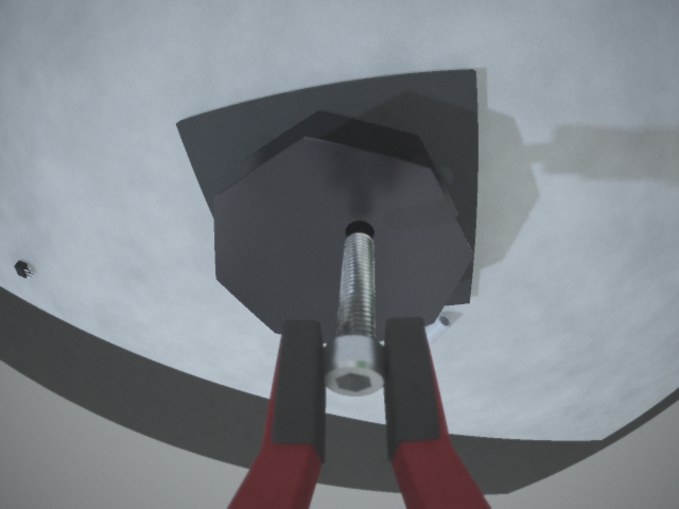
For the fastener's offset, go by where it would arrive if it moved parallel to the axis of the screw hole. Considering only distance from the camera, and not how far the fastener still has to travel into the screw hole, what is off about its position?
It is too close to the camera
